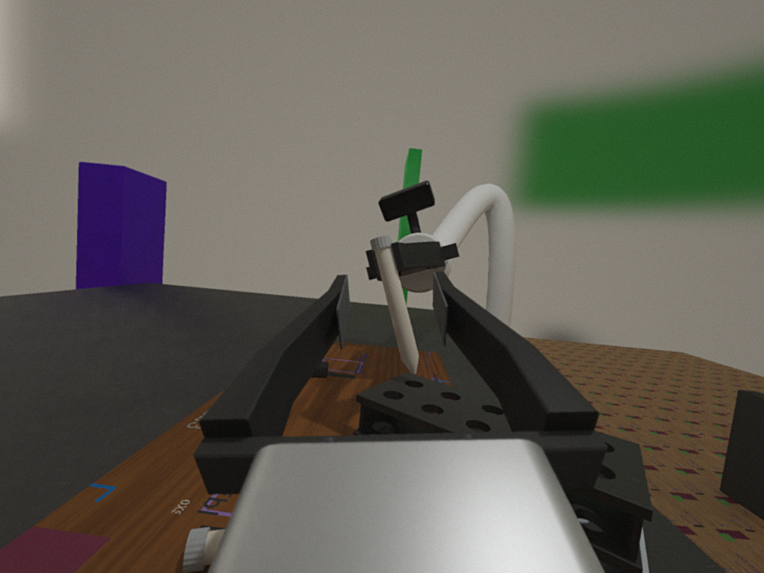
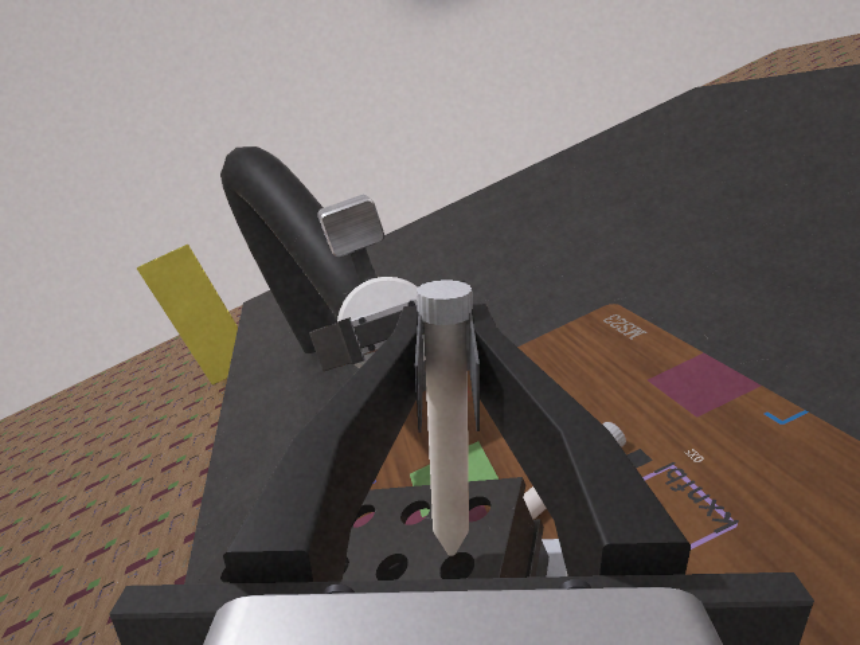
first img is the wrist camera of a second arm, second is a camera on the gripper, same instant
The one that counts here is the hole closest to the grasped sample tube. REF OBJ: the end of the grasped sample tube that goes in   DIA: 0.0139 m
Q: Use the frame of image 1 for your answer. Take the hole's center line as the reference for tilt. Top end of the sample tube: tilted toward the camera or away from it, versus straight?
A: Away
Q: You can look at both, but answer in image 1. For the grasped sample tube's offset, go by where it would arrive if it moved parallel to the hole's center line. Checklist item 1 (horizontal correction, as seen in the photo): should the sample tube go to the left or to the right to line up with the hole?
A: Right
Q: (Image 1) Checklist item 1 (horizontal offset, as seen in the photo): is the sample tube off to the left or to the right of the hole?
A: Left
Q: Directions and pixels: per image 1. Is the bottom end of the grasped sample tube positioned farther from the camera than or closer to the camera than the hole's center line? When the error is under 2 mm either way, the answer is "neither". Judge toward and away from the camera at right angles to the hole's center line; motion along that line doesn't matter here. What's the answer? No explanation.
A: neither
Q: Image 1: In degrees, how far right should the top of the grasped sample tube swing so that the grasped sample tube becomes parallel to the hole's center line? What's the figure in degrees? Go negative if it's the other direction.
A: +20
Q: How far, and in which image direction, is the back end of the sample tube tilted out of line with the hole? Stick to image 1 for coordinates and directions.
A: 20° to the left
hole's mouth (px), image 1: (414, 384)
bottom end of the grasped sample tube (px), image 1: (414, 373)
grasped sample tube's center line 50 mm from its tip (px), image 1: (398, 311)
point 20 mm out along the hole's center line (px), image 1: (416, 359)
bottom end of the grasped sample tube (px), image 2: (451, 552)
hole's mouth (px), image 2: (457, 567)
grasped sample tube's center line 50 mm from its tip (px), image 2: (448, 446)
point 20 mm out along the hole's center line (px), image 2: (438, 531)
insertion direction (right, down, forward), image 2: [0.38, 0.85, 0.38]
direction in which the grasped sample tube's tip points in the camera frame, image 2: [0.04, 0.91, 0.41]
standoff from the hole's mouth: 8.3 mm
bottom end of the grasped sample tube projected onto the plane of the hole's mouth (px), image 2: (459, 566)
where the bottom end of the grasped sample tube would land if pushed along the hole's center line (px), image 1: (412, 383)
